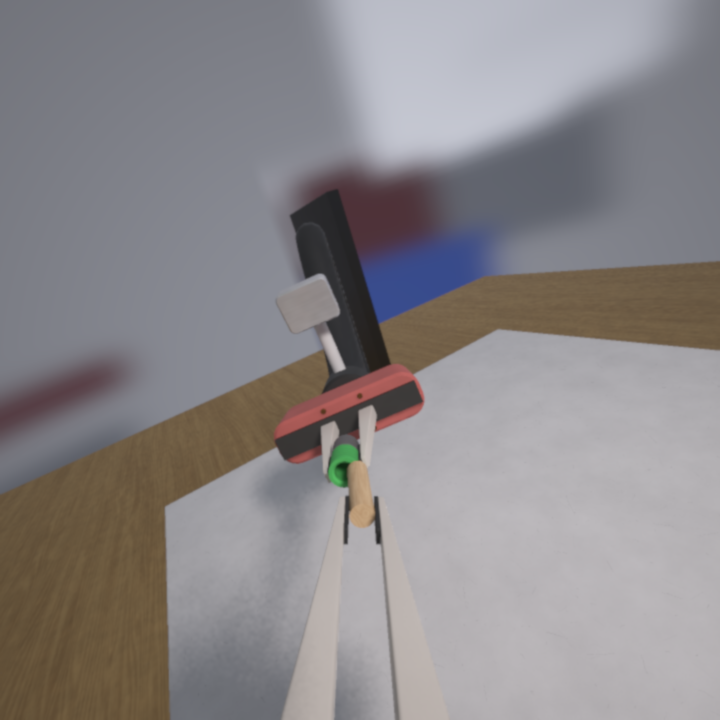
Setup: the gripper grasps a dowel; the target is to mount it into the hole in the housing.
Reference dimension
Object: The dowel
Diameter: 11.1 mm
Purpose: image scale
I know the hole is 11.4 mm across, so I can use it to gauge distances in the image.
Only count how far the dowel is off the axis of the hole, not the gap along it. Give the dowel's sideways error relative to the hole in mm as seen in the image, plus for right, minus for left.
+7.3 mm

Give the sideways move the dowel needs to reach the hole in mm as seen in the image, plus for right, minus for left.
-7.3 mm

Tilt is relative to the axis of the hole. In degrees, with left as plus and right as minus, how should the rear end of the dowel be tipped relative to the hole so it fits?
+3°

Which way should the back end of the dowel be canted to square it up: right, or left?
It should be canted left.

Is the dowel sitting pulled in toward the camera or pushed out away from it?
Pulled in toward the camera, 2.6 mm.

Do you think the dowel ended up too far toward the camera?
Yes

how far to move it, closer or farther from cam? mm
farther, 2.6 mm
